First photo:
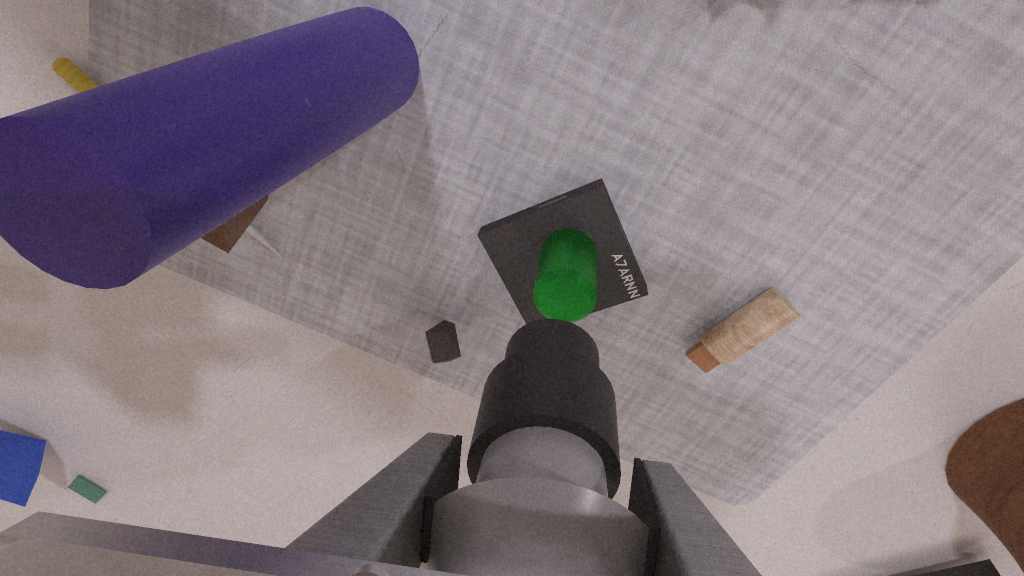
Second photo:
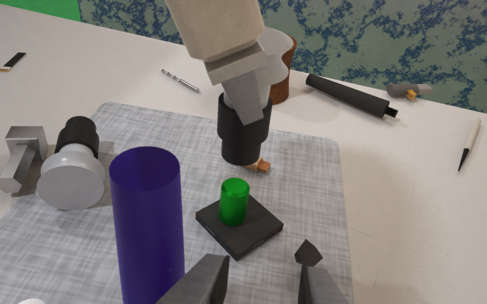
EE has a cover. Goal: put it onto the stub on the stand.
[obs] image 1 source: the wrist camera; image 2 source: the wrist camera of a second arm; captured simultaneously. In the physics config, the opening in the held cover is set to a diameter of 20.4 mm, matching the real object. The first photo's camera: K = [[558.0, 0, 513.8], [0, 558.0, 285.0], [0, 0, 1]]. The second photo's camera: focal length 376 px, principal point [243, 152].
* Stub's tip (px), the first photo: [564, 300]
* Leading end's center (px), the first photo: [552, 357]
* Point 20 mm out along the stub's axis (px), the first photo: [560, 337]
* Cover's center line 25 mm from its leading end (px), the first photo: [546, 423]
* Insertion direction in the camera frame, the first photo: [0.13, -0.51, 0.85]
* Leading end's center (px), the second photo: [240, 154]
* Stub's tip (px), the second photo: [235, 185]
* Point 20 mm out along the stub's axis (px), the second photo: [238, 163]
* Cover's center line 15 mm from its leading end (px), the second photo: [242, 135]
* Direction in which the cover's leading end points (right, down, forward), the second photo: [-0.08, 0.79, 0.60]
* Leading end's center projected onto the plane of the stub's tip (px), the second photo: [236, 187]
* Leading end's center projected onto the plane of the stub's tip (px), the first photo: [558, 299]
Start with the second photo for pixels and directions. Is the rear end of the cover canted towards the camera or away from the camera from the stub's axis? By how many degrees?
1° away
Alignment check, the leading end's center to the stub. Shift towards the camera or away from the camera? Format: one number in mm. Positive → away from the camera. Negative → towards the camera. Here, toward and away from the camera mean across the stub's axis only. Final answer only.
1.7
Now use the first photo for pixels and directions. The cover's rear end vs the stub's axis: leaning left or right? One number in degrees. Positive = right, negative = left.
1
